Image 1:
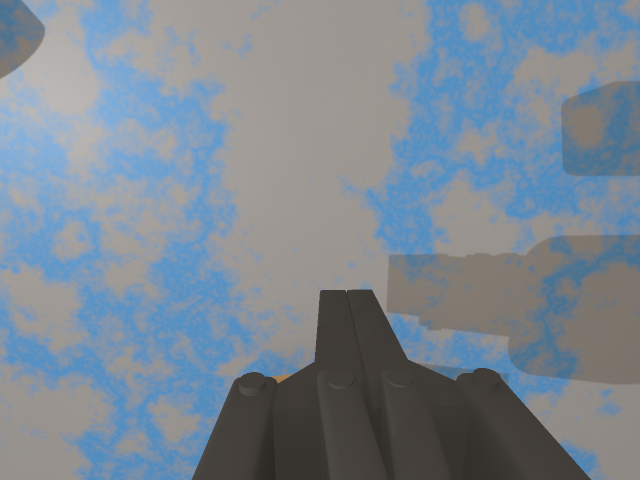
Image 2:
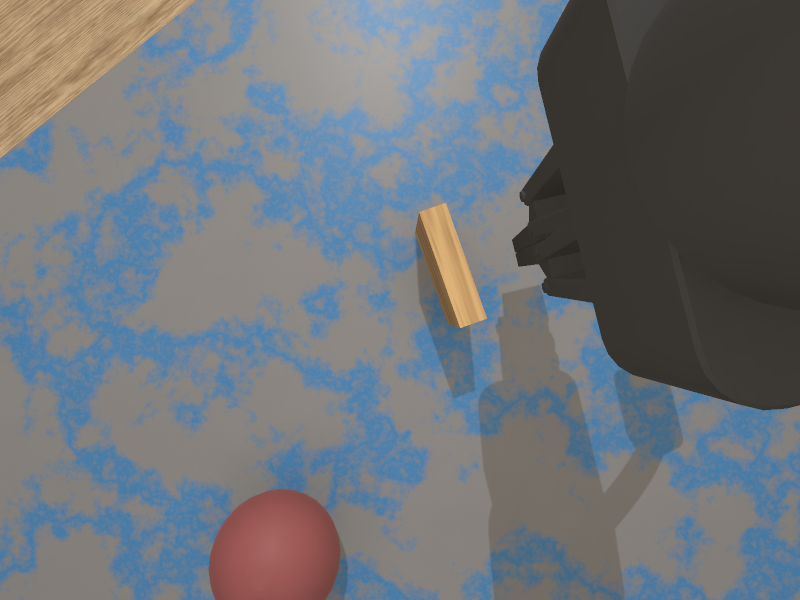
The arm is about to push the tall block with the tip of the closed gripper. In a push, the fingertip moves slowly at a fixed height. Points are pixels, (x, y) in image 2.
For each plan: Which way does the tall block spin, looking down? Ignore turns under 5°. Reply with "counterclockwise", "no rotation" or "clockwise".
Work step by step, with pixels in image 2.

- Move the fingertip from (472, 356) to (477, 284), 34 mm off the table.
Center of mass: (446, 270)
Looking along the push, its line passes 17 mm right of the center of mass.
Pushing on the right turns it counterclockwise.
Answer: counterclockwise
